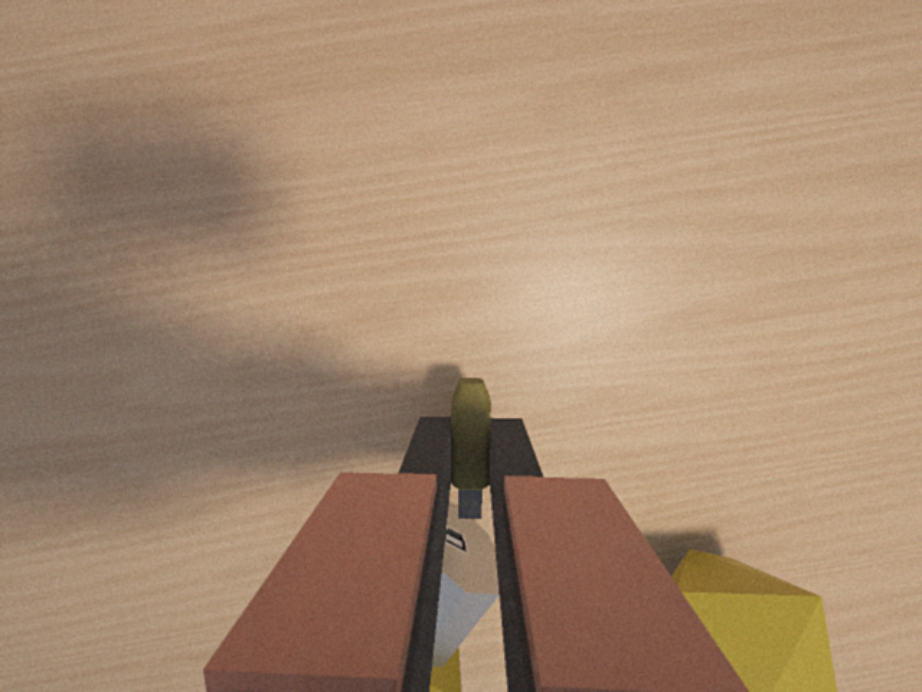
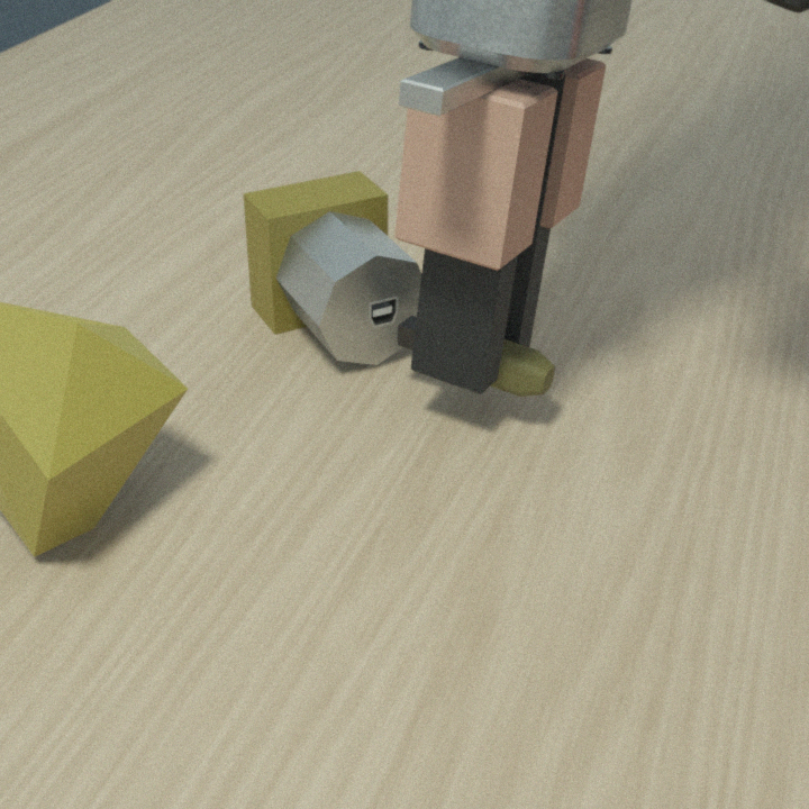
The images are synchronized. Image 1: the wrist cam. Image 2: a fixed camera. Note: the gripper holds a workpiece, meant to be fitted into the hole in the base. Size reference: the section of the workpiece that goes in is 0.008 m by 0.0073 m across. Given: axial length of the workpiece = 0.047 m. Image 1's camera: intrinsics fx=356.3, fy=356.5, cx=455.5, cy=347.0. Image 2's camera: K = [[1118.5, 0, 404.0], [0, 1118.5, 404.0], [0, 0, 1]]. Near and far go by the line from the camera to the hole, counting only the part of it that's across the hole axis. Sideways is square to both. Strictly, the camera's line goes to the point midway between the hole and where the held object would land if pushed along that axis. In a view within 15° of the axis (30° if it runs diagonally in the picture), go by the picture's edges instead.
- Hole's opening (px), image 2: x=383, y=312
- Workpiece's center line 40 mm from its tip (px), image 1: x=470, y=400
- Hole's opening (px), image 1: x=455, y=538
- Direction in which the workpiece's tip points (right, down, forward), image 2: [-0.88, -0.32, 0.36]
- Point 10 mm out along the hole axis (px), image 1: x=471, y=517
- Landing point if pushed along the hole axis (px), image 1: x=452, y=535
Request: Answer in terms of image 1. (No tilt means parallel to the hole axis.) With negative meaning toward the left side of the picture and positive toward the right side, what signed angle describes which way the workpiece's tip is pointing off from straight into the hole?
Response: +30°
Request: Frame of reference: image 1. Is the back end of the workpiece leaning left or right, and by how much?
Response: Left, 30°
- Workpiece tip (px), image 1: x=470, y=512
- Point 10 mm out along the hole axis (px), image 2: x=399, y=328
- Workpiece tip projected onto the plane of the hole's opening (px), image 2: x=386, y=314
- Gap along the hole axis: 11 mm
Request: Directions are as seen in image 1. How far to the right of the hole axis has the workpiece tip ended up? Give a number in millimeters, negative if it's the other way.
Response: -1
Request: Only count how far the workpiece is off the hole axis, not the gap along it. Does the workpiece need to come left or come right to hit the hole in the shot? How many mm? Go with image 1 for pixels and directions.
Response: Right, 1 mm
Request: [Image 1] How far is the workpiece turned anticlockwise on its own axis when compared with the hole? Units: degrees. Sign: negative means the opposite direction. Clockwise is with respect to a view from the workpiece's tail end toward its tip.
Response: -7
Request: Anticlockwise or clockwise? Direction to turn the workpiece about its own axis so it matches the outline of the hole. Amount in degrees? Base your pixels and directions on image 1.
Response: Anticlockwise, 7°
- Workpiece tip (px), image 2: x=403, y=330
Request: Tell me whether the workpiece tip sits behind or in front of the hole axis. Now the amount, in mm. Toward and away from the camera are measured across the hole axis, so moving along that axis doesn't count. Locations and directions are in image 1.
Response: 0 mm
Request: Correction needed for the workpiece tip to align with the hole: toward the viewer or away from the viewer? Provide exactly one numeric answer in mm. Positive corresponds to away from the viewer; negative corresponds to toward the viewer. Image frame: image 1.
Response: 0
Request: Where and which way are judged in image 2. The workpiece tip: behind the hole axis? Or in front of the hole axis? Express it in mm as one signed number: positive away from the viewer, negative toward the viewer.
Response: 1
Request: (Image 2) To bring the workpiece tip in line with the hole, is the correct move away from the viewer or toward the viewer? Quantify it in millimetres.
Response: Toward, 1 mm
